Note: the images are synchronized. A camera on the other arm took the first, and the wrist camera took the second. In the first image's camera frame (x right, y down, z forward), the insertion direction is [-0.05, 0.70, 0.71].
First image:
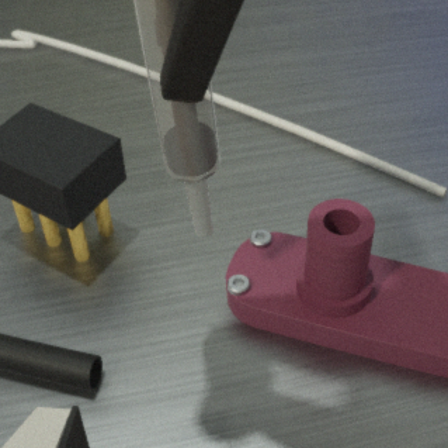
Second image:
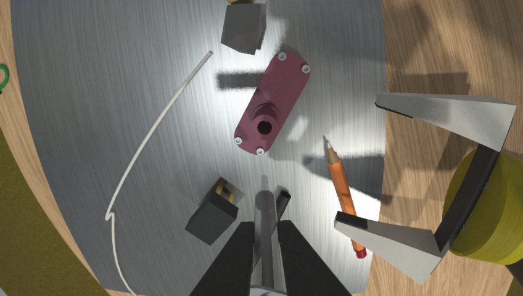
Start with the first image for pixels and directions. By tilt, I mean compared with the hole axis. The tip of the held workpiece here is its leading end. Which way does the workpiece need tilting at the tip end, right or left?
Left
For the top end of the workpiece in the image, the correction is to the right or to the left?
right
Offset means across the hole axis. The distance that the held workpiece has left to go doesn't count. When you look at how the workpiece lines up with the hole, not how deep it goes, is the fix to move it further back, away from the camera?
Yes
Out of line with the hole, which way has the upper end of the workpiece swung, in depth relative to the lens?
Toward the lens
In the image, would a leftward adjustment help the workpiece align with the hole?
No
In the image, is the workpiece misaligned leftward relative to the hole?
Yes
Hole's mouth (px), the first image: (341, 221)
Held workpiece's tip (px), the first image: (204, 230)
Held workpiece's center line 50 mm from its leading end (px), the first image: (177, 61)
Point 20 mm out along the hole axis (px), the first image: (348, 160)
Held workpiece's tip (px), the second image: (264, 177)
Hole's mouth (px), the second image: (264, 127)
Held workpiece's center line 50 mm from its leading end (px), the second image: (265, 227)
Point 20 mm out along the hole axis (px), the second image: (263, 137)
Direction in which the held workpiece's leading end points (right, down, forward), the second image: [-0.01, -0.41, 0.91]
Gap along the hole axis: 0.17 cm
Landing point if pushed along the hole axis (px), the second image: (264, 176)
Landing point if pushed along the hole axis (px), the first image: (204, 235)
